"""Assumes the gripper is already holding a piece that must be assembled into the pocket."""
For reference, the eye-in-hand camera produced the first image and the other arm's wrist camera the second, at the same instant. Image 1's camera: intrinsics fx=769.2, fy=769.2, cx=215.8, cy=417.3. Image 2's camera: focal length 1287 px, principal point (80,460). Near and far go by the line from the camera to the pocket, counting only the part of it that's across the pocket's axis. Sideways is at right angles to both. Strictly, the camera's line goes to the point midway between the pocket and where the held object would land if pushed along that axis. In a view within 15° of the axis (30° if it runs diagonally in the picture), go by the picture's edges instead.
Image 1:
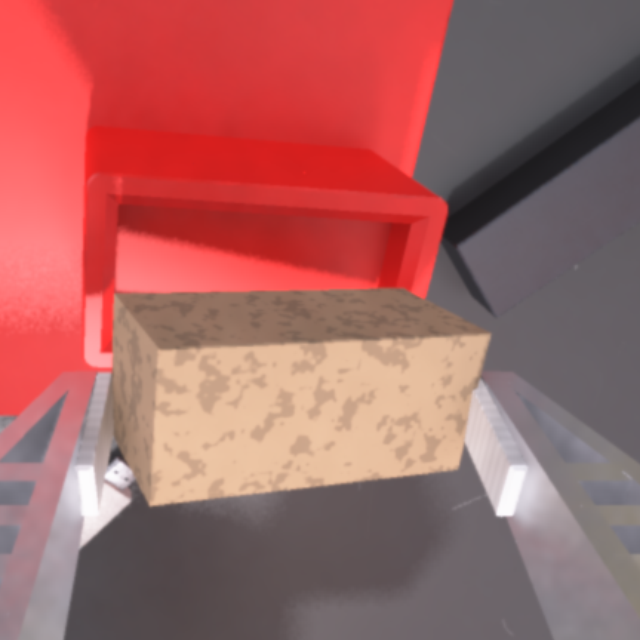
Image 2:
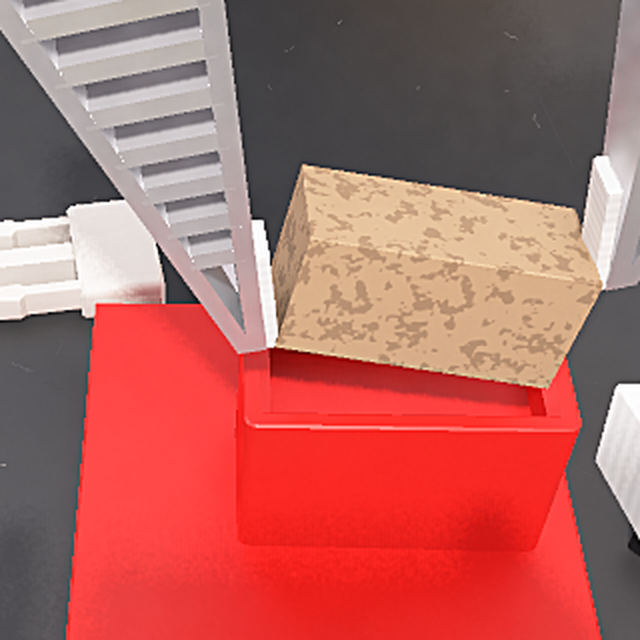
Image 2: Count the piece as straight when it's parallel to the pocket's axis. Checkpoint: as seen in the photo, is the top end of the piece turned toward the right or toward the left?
right
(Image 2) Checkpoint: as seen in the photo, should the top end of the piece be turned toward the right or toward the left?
left
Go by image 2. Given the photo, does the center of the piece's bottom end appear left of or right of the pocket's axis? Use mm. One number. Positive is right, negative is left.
-1.0
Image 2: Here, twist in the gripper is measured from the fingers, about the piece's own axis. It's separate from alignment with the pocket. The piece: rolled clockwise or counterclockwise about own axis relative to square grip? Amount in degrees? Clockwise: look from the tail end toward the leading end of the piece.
clockwise, 5°
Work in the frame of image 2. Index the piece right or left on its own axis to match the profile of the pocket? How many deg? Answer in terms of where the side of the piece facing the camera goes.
0°
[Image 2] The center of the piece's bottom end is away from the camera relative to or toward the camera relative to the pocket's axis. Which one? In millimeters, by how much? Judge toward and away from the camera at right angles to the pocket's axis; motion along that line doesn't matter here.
toward, 6.5 mm
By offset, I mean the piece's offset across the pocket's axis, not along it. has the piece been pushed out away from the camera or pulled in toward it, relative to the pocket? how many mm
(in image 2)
pulled in toward the camera, 6.5 mm
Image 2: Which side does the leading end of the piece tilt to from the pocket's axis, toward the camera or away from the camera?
toward
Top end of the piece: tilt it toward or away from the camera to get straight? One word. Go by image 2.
toward
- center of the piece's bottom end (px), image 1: (260,356)
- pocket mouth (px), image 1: (262,285)
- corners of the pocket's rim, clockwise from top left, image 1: (118,207), (415,227), (385,352), (112,342)
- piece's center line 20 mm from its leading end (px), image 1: (319,409)
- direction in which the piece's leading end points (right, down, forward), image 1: [-0.34, -0.42, 0.84]
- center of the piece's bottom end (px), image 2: (404,329)
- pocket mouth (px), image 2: (403,360)
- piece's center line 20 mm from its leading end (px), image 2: (443,234)
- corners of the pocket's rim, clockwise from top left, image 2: (268,316), (530,318), (550,409), (272,405)
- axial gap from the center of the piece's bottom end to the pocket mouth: 14.2 mm
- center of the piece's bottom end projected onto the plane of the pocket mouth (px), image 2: (393,385)
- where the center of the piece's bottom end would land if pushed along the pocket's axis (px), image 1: (244,319)
